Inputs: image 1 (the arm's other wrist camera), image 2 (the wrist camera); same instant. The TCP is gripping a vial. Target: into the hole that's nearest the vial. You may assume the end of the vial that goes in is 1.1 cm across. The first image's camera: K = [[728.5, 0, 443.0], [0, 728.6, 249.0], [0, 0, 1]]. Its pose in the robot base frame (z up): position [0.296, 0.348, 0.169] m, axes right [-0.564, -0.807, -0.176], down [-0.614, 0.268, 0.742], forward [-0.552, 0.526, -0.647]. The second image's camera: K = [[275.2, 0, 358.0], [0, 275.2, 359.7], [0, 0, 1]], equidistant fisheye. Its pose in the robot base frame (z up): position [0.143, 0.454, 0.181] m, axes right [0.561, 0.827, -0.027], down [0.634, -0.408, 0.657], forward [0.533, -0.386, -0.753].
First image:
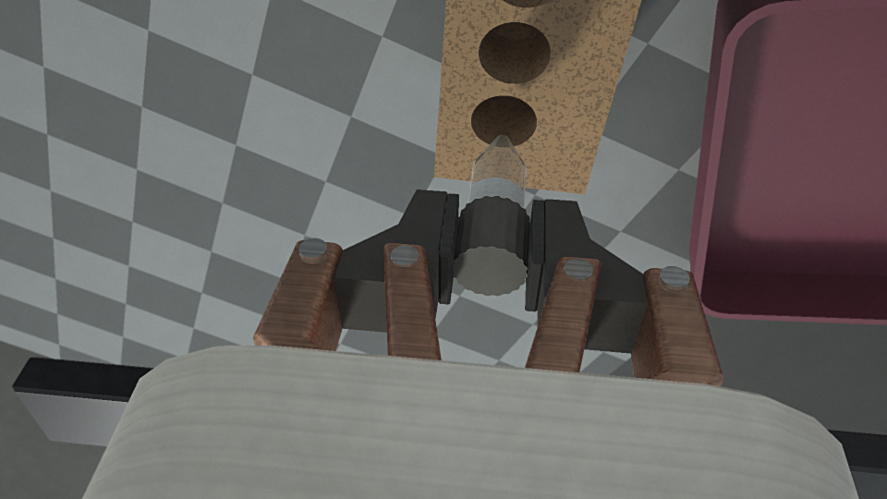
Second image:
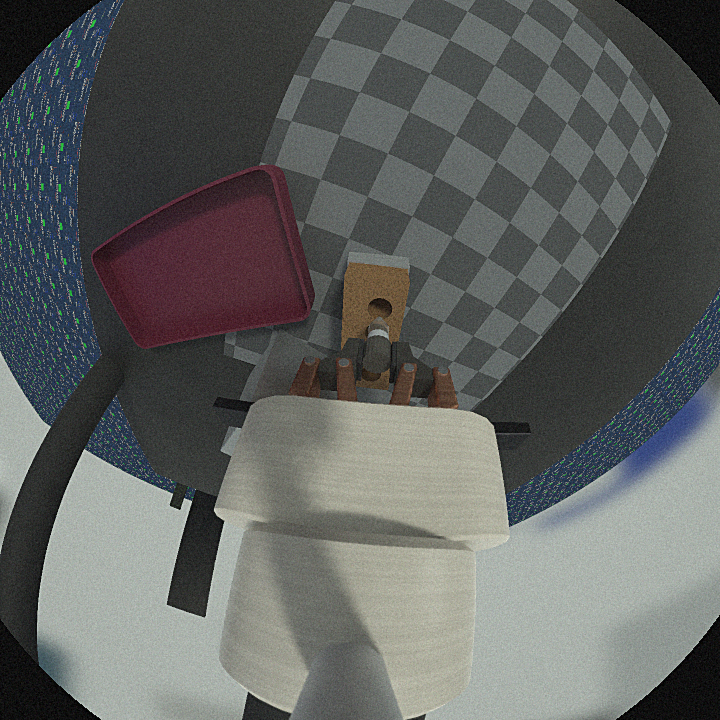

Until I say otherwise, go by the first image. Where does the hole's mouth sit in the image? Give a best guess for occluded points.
(503, 122)

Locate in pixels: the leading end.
(502, 139)

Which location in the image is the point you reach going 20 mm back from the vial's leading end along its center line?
(496, 204)

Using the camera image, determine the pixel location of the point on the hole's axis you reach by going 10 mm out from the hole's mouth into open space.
(501, 152)

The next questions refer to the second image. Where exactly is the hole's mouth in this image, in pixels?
(379, 309)

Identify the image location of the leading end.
(379, 318)

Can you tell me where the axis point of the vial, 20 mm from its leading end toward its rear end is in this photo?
(378, 340)

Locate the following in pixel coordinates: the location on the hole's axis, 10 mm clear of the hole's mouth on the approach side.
(379, 317)

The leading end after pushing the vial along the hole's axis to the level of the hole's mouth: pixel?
(379, 311)

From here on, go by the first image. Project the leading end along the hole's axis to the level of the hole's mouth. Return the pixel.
(504, 116)

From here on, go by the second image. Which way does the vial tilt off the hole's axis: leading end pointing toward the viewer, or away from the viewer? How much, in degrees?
toward, 1°

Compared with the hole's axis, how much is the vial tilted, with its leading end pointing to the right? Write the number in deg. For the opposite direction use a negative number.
-1

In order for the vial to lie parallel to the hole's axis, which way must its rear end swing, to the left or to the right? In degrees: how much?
left, 1°

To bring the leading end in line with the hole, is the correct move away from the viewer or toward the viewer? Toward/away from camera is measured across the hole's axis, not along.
toward

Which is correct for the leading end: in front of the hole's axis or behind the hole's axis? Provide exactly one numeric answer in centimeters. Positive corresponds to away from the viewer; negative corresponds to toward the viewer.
0.2

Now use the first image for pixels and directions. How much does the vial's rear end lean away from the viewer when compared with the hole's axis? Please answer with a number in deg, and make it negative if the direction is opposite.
-1
